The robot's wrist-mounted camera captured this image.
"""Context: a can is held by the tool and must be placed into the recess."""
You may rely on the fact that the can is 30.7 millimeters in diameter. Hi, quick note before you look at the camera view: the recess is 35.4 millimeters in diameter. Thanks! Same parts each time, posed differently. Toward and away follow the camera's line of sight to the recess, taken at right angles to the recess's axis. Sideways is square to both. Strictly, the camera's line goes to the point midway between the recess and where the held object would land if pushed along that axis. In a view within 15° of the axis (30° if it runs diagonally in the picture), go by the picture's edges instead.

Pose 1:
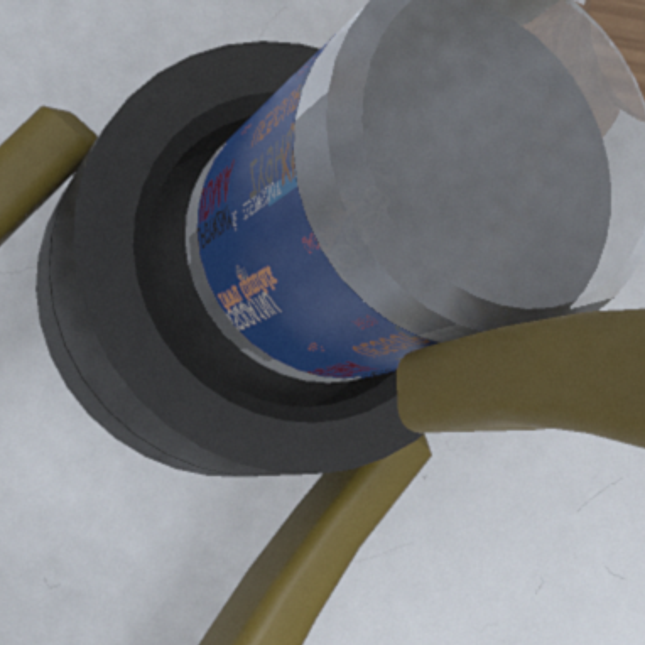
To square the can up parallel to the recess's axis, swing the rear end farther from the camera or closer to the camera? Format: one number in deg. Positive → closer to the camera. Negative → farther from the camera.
0
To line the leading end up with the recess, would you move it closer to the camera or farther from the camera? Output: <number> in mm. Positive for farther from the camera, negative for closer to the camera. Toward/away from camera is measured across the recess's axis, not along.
0.0
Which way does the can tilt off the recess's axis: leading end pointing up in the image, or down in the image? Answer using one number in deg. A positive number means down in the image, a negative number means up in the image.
0
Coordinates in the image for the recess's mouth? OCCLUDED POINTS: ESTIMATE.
x=307, y=256
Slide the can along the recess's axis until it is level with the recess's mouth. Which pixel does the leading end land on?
x=307, y=256

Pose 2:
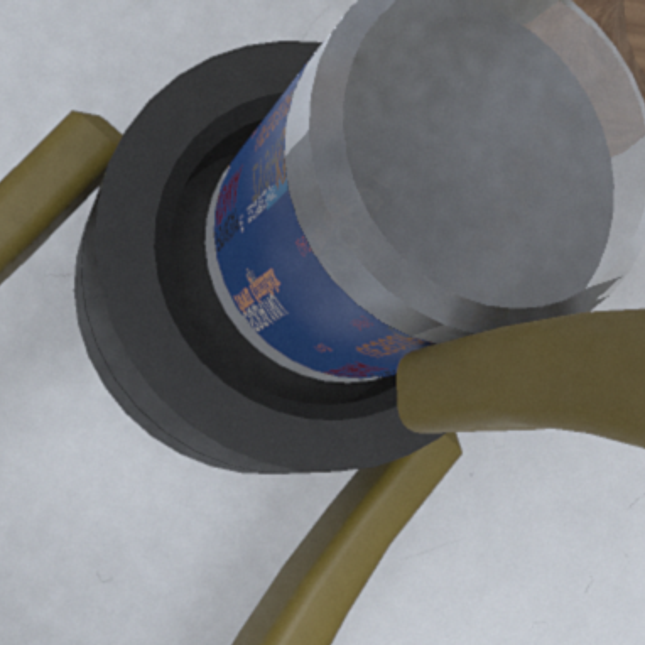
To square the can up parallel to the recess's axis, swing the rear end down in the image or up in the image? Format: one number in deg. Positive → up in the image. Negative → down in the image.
0
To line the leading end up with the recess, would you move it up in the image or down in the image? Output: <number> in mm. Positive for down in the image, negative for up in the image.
-0.1
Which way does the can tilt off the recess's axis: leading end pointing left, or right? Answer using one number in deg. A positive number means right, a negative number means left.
0
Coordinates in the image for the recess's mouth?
x=329, y=254
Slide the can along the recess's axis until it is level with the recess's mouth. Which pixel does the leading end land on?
x=332, y=256

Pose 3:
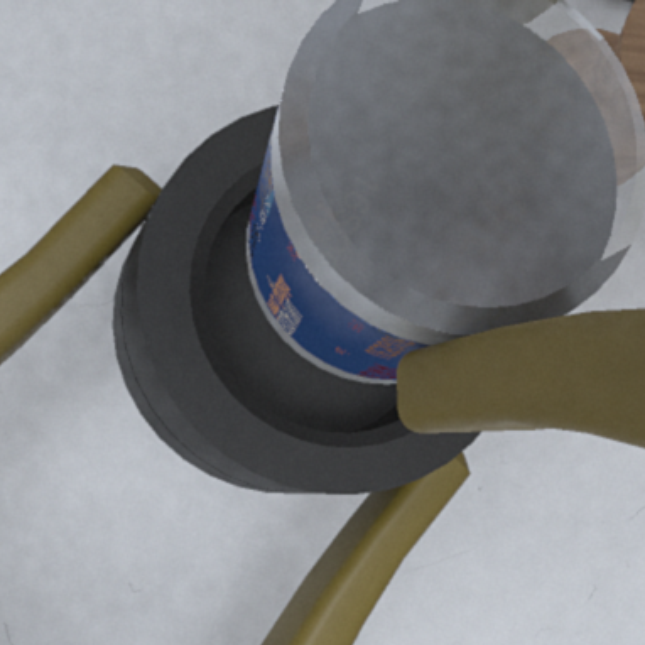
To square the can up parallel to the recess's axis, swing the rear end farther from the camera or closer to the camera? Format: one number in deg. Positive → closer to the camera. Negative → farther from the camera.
-7
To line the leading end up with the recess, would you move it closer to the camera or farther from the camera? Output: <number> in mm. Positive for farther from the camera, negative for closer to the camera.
-1.4
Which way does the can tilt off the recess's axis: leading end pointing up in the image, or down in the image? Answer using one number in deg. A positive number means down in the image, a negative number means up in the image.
4
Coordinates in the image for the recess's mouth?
x=347, y=296
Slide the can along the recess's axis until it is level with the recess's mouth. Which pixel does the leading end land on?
x=347, y=276

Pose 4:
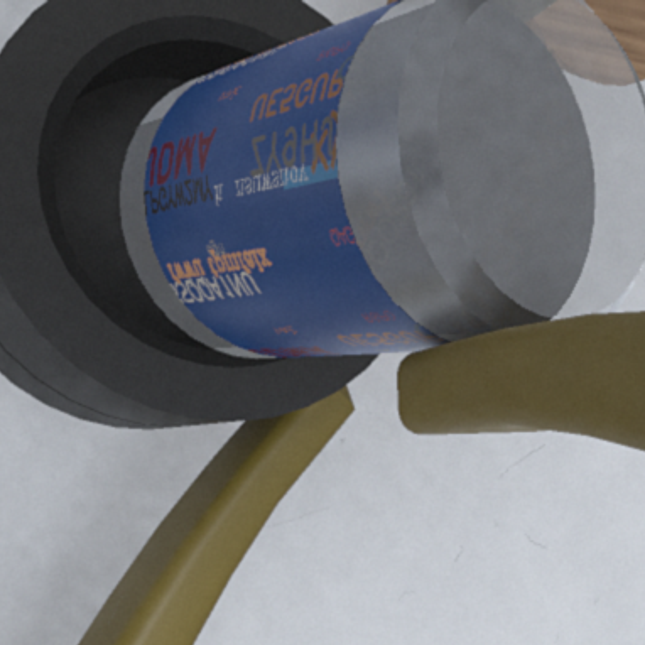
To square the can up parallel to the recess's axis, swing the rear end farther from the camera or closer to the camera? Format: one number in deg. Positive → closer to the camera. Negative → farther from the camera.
8
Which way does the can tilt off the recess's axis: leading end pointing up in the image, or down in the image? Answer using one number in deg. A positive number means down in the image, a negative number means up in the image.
-8
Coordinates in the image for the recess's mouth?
x=227, y=192
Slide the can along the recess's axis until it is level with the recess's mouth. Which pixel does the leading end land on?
x=236, y=224

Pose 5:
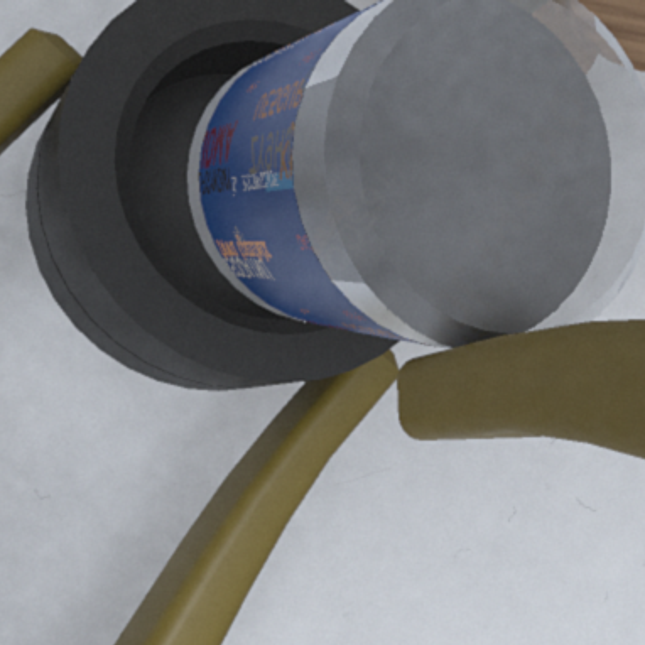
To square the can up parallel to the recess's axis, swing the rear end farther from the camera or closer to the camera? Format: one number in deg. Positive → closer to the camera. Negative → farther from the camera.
-5
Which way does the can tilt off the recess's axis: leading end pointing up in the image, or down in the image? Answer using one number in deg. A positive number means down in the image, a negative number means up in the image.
-7
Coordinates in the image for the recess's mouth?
x=280, y=177
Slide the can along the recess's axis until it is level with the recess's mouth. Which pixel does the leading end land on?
x=284, y=208

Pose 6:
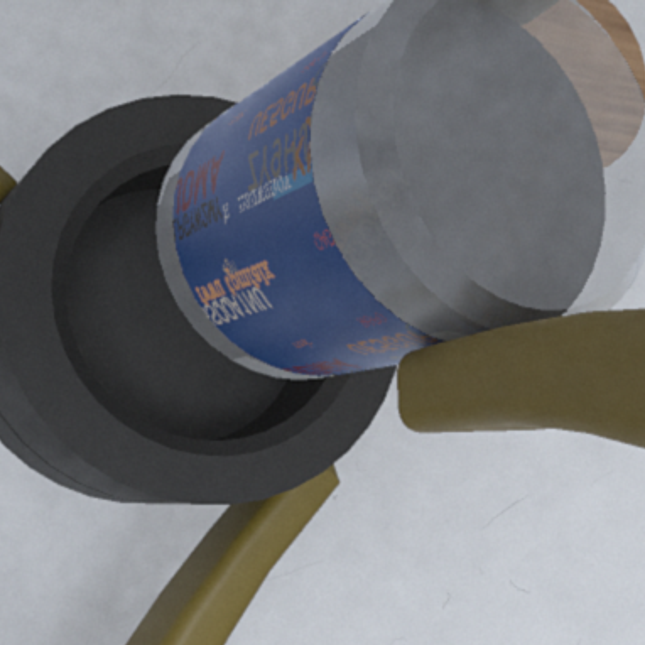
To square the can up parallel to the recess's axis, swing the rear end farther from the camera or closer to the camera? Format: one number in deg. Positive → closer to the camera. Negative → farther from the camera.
2
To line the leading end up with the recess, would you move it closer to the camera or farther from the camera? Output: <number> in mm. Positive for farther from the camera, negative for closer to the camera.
-3.1
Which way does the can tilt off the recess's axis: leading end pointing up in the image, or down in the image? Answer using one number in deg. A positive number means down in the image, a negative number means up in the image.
-1
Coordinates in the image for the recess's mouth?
x=220, y=299
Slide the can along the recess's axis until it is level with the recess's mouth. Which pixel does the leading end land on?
x=233, y=271

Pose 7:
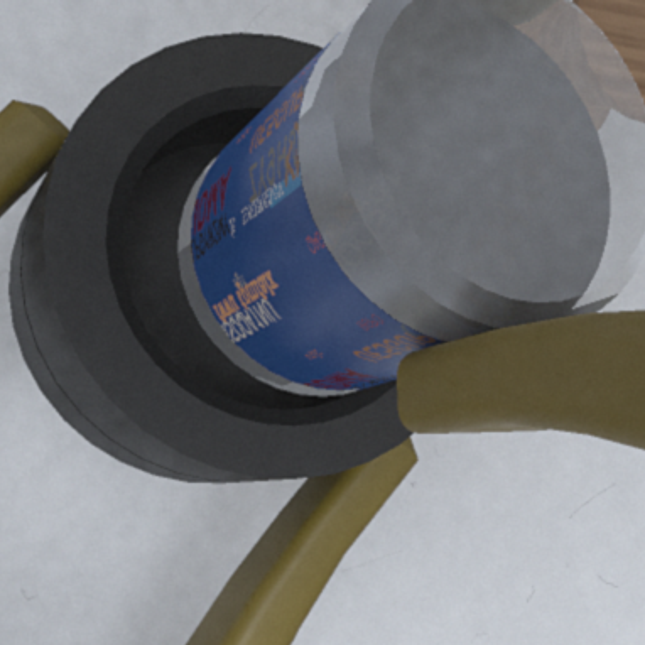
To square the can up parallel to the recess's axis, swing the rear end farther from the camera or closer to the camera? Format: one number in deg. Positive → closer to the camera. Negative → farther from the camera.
2
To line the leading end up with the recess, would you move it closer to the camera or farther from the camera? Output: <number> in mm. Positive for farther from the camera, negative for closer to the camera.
-1.2
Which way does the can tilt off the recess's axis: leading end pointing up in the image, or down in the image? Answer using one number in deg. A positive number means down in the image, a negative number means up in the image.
1
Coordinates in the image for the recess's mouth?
x=288, y=254
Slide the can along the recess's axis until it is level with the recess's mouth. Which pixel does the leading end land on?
x=307, y=266

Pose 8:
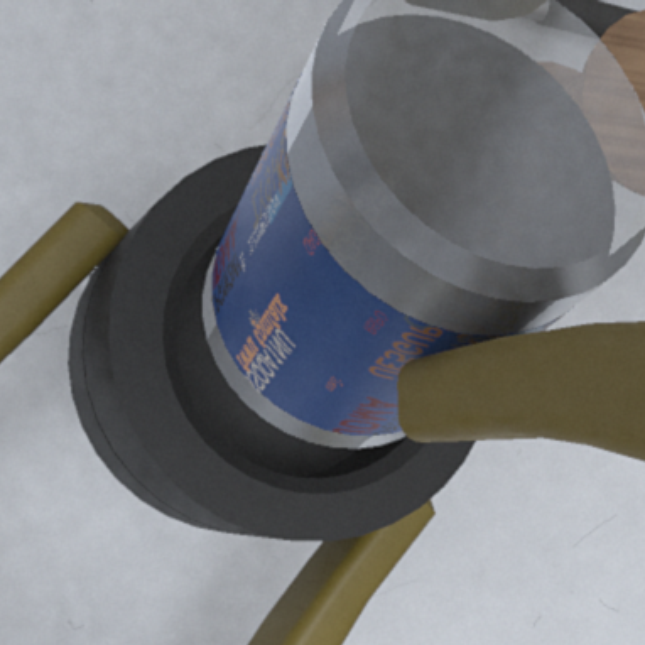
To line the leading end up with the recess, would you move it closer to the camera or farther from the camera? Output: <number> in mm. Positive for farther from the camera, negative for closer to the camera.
3.2
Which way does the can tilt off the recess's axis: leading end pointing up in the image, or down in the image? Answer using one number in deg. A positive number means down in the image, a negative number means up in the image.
14
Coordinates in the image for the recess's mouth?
x=321, y=340
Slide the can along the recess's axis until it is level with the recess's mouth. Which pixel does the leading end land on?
x=295, y=339
